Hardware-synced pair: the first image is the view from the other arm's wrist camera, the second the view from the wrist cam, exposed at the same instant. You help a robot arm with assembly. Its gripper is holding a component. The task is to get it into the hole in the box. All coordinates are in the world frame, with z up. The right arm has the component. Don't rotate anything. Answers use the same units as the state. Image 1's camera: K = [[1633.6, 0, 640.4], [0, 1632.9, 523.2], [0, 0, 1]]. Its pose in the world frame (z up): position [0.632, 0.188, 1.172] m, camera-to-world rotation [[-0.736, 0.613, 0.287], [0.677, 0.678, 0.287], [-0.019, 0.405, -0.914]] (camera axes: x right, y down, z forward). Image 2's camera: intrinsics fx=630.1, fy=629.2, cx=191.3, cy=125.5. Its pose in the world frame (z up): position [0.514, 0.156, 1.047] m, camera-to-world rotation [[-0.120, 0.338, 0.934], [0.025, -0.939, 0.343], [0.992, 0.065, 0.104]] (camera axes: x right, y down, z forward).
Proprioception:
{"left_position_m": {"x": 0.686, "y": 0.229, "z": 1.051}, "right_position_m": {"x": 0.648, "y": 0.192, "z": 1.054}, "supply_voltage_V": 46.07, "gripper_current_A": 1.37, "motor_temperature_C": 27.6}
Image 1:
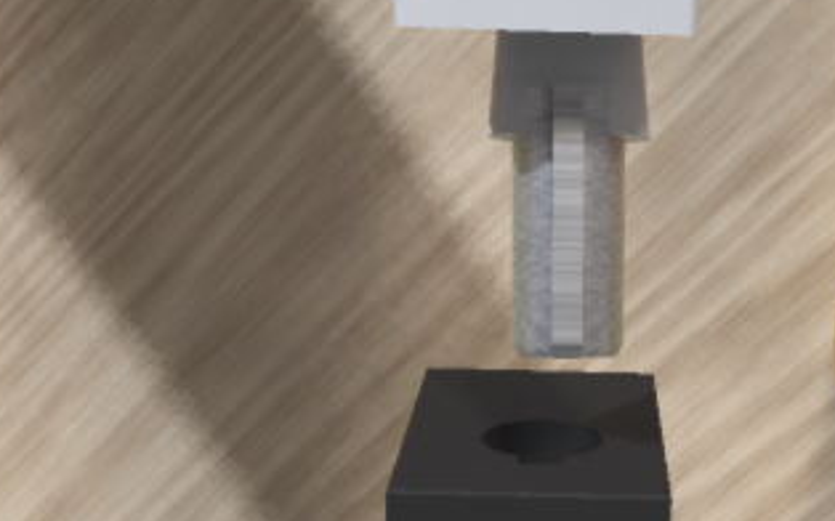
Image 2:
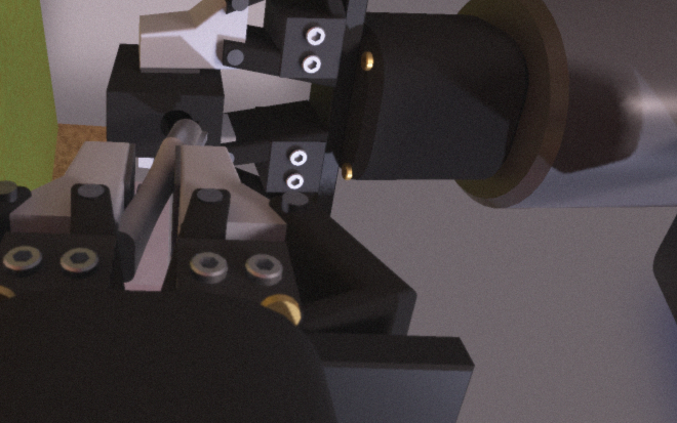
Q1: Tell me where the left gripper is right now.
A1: {"x": 0.686, "y": 0.229, "z": 1.051}
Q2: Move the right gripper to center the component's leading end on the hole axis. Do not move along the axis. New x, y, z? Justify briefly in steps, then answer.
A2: Now at {"x": 0.648, "y": 0.192, "z": 1.054}
Move by {"x": 0.001, "y": -0.001, "z": -0.003}
x: 0.648 + 0.001 = 0.649
y: 0.192 - 0.001 = 0.191
z: 1.054 - 0.003 = 1.051
Final answer: {"x": 0.649, "y": 0.191, "z": 1.051}
